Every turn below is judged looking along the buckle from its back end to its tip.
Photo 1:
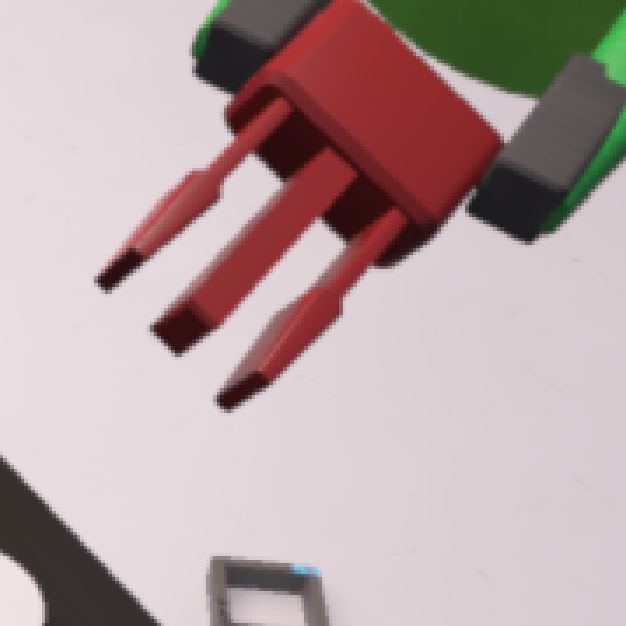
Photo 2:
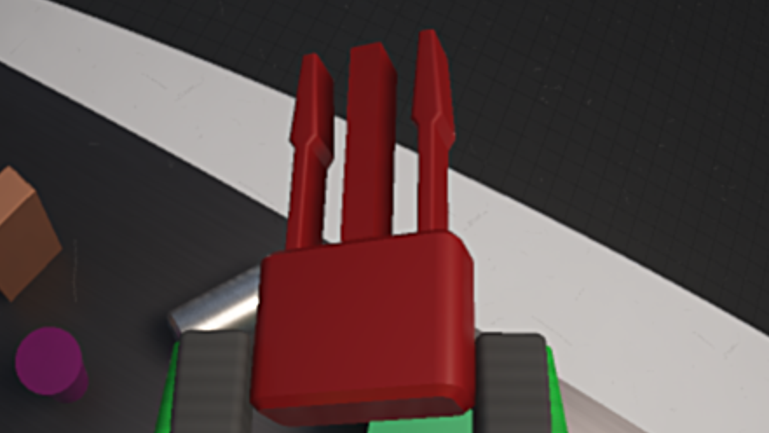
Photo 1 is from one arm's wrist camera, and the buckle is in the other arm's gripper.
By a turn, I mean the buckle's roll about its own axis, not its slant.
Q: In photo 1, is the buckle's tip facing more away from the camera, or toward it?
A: toward
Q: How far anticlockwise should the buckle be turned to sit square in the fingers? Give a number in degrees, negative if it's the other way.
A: -20
